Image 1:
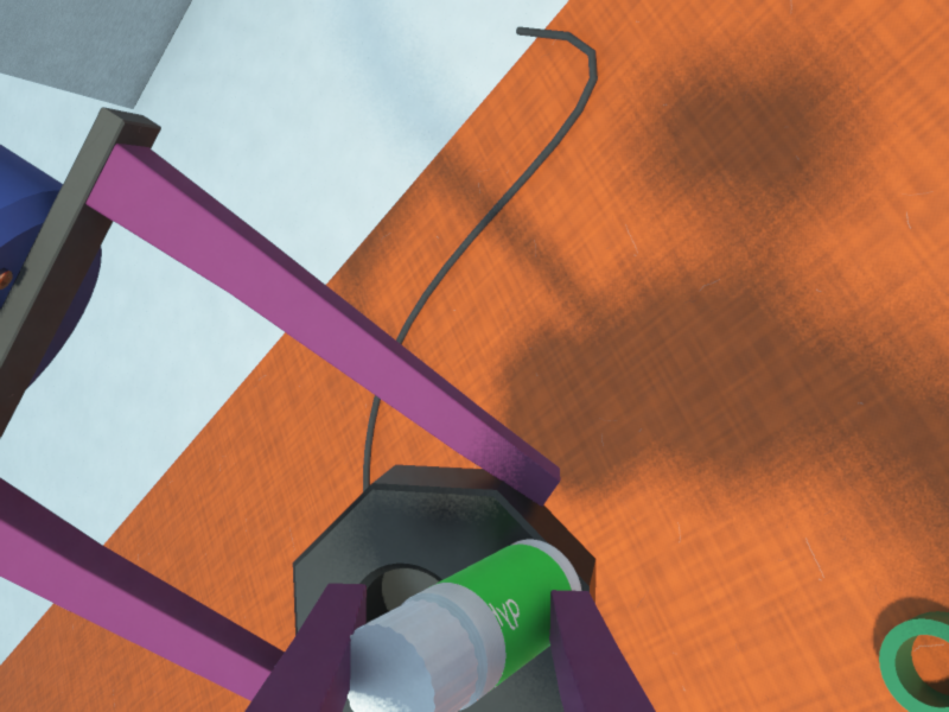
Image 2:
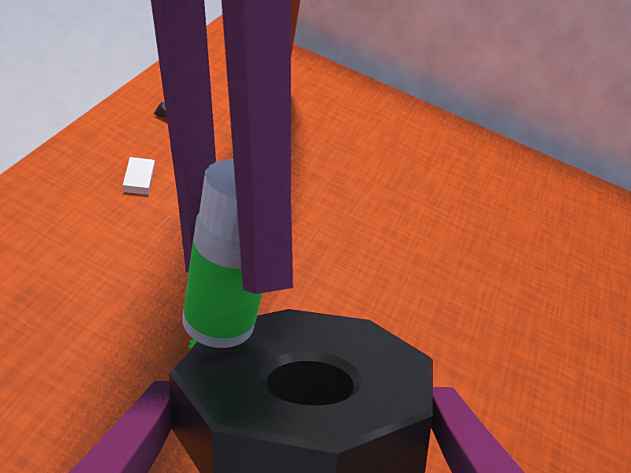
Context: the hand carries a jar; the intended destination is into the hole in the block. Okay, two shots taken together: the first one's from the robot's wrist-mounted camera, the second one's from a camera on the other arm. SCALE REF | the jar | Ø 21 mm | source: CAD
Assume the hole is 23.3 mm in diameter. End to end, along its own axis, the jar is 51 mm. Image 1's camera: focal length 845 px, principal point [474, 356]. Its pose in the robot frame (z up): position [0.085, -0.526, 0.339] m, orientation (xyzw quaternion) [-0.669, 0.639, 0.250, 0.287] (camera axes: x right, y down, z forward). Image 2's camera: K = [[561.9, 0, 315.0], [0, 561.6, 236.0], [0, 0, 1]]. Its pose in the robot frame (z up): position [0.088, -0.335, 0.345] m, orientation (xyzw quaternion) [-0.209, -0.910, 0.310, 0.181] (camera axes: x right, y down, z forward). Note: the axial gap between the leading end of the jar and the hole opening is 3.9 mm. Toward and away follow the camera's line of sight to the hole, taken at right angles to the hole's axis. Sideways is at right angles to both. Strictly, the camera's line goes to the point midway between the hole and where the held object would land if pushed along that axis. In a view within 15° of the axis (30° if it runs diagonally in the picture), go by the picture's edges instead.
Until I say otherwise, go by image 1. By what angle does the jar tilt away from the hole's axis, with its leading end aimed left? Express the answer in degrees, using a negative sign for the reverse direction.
-19
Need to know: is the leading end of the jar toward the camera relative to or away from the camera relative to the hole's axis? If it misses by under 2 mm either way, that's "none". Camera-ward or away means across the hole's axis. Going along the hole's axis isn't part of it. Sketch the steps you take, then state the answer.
Image 1: leading end at [542, 585], hole at [406, 621]
Image 2: leading end at [217, 325], hole at [310, 376]
Let g be the gap along the axis, d the offset away from image 1's camera, and s the offset to the right in image 1
s ≈ 22.1 mm
In image 1 it looks -22.3 mm out along the axis: 0.5 g + 0.86 d - 0.09 s = -22.3
In image 2 it looks 12.9 mm out along the axis: 0.86 g + 0.06 d + 0.51 s = 12.9
Solving: g = 3.7 mm, d = -25.8 mm
Final answer: Toward
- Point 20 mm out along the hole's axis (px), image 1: [376, 663]
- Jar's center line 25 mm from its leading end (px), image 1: [476, 627]
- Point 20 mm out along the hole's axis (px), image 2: [314, 306]
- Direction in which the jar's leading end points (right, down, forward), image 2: [-0.23, 0.79, 0.57]
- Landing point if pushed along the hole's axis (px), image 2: [217, 337]
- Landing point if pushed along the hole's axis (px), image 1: [544, 578]
